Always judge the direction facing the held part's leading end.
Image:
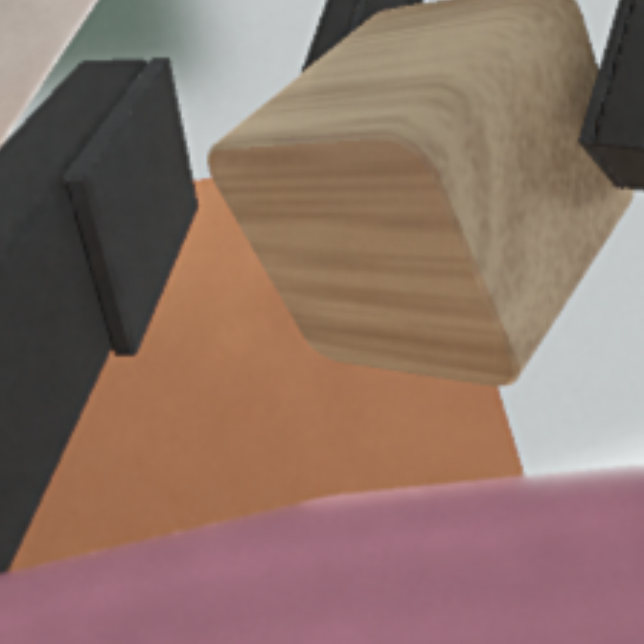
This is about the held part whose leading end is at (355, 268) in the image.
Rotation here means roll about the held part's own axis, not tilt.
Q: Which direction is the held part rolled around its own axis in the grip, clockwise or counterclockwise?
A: Counterclockwise
